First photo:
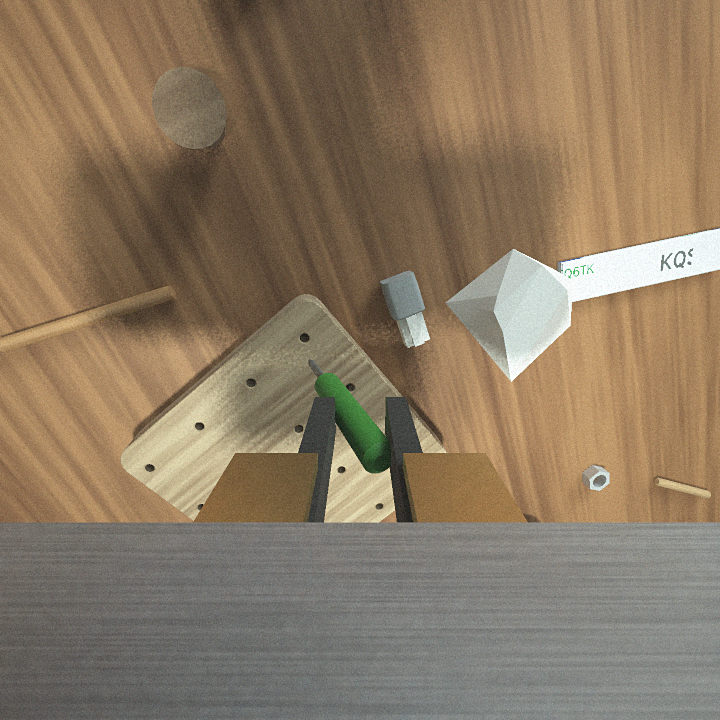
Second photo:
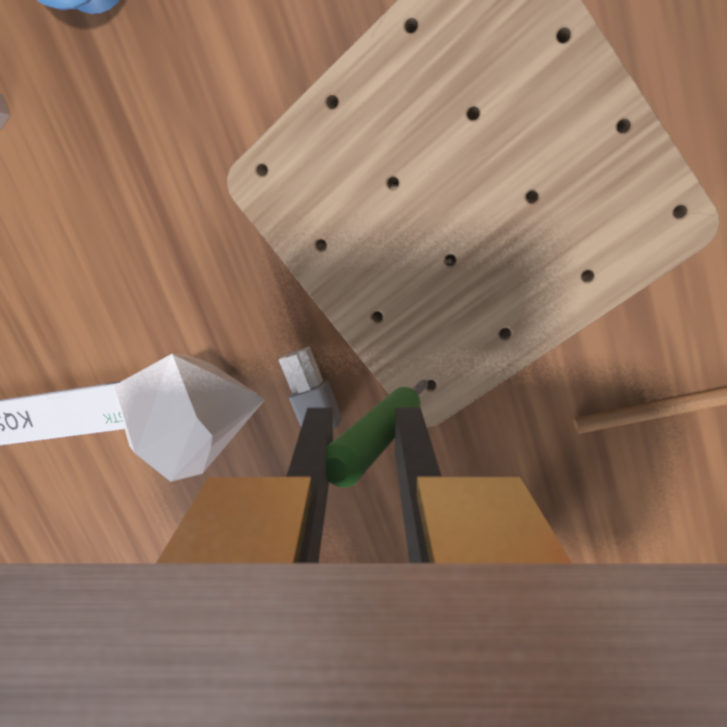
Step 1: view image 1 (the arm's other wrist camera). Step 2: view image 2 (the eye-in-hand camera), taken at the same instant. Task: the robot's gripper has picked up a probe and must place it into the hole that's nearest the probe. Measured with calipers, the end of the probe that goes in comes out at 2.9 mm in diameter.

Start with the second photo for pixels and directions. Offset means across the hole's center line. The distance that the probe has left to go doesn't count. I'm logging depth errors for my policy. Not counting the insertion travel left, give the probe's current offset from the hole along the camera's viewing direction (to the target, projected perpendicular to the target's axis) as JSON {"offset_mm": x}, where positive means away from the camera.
{"offset_mm": -5.6}
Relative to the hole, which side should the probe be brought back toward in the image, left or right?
Right
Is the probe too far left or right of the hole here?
left
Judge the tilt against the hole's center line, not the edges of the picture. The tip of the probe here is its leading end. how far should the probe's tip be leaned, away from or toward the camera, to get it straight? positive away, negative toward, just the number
-3°
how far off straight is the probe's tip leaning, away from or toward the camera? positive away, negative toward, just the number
+3°
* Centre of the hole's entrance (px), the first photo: (304, 338)
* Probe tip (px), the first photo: (309, 359)
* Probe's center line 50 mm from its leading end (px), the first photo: (351, 419)
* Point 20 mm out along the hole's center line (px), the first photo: (304, 352)
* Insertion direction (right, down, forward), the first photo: [-0.14, -0.32, 0.94]
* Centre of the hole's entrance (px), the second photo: (431, 385)
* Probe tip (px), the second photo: (426, 380)
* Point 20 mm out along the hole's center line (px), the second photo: (431, 404)
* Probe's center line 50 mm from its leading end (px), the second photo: (374, 431)
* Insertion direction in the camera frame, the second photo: [0.14, -0.26, 0.95]
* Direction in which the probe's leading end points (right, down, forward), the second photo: [0.36, -0.20, 0.91]
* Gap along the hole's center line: 12.6 mm
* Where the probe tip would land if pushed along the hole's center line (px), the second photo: (427, 370)
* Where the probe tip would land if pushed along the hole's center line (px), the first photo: (309, 350)
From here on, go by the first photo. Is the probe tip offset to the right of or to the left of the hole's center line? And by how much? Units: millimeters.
Right, 1.8 mm
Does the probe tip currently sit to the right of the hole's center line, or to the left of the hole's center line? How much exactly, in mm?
Right, 1.8 mm
